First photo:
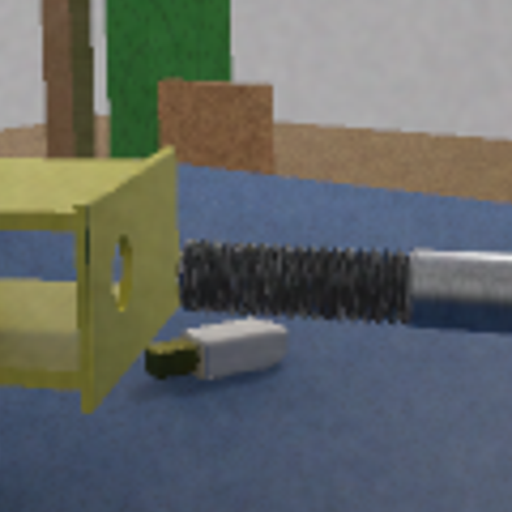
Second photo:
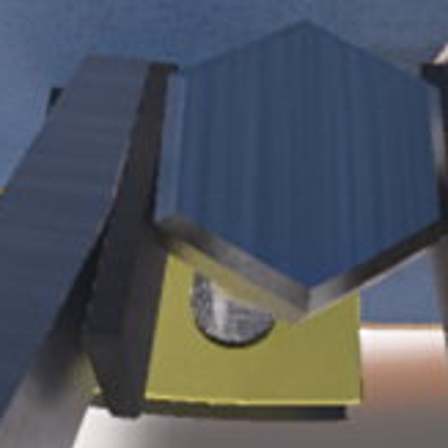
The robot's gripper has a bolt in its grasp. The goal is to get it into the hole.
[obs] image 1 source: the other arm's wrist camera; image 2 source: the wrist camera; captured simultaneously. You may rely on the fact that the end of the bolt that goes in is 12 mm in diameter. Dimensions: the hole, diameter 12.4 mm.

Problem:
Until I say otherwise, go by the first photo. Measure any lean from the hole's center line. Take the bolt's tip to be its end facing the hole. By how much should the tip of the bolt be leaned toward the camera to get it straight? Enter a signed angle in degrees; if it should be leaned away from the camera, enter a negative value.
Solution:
4°

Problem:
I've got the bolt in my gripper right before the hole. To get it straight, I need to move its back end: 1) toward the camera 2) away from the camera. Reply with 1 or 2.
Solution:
2
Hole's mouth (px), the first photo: (123, 272)
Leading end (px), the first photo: (186, 275)
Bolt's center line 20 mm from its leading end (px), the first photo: (310, 282)
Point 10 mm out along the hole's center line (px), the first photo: (182, 275)
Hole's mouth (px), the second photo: (234, 311)
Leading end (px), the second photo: (233, 302)
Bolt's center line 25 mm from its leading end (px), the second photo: (249, 271)
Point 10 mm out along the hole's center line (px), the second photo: (234, 302)
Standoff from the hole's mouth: 10.6 mm
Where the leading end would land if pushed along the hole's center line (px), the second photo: (233, 311)
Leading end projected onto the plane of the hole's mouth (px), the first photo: (123, 272)

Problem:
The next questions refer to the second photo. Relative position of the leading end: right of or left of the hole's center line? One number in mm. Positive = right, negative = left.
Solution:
-0.1
